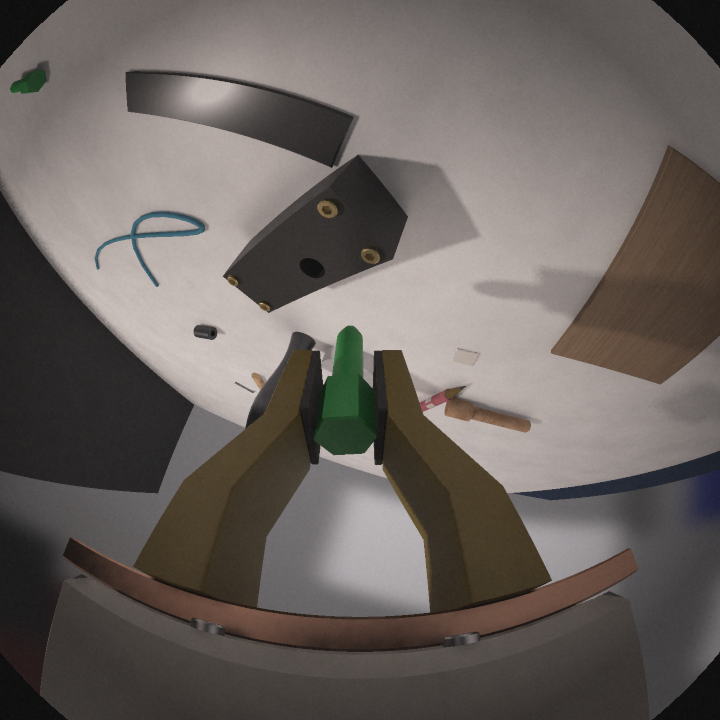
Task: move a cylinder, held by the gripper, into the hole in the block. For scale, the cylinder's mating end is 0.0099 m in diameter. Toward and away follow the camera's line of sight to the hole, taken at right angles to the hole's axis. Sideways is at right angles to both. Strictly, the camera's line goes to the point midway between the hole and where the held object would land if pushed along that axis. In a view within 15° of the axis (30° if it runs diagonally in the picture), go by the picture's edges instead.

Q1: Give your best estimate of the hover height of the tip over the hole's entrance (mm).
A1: 16.4 mm

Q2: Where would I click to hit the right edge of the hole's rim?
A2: (324, 274)

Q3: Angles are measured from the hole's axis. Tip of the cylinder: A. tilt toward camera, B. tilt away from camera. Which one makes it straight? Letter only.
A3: A

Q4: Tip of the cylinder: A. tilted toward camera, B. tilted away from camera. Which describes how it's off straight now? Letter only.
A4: B

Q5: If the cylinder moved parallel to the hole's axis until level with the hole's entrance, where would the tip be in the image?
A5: (362, 301)

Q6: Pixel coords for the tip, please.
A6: (350, 331)

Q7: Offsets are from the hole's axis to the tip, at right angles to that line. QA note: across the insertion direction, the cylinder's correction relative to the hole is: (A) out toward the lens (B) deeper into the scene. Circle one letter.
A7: A

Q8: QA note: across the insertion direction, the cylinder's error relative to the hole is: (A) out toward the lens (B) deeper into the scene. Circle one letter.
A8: B

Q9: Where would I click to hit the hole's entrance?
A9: (312, 268)

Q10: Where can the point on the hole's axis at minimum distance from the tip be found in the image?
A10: (295, 298)

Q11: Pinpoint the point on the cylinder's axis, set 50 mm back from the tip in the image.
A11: (345, 428)

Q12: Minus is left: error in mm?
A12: 24.8 mm

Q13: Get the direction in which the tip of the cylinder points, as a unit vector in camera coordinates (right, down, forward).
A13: [0.00, -0.58, 0.82]

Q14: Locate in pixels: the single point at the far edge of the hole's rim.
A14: (309, 276)

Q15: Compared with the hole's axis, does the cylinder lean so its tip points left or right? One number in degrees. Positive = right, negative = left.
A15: -5
